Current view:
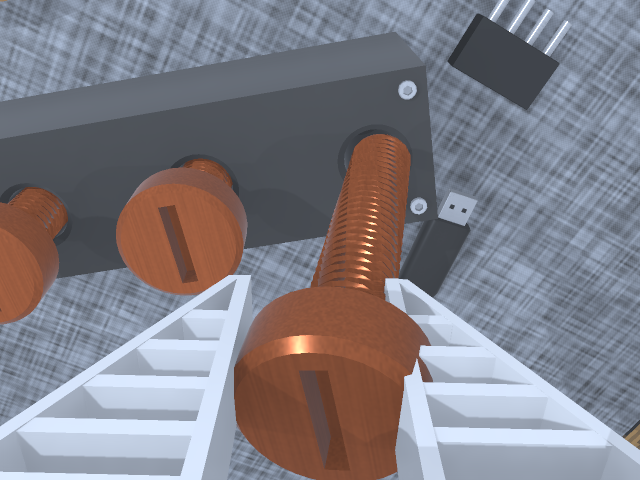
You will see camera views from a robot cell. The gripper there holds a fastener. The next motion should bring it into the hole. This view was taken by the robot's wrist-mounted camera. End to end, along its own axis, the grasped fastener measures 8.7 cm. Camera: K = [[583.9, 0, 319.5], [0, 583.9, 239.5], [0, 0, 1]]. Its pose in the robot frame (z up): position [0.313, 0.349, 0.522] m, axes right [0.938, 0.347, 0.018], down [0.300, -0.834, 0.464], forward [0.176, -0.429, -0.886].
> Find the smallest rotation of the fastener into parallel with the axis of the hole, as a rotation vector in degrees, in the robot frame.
[-9, 9, 0]

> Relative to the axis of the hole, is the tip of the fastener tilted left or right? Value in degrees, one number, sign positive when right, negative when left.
12

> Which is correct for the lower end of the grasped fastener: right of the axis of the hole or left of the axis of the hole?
right

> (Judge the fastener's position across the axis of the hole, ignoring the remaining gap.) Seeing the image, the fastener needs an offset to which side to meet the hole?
The left

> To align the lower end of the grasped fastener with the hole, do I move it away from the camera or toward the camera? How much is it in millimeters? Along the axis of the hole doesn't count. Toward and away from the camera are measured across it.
away, 4.1 mm

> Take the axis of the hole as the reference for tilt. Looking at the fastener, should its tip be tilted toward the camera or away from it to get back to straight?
away

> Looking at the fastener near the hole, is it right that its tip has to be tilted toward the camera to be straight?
No

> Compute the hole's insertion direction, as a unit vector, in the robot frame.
[0.00, 0.00, -1.00]

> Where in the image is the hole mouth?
[375, 161]

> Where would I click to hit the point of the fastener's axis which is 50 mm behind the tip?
[357, 271]

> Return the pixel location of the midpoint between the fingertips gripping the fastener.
[317, 304]

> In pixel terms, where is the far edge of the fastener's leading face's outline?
[388, 184]

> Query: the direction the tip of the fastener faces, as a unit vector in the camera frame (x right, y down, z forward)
[0.18, -0.54, 0.82]

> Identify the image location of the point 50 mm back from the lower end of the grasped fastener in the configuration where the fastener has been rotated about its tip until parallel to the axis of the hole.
[410, 251]

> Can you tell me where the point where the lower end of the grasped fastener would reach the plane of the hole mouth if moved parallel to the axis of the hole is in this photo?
[376, 146]
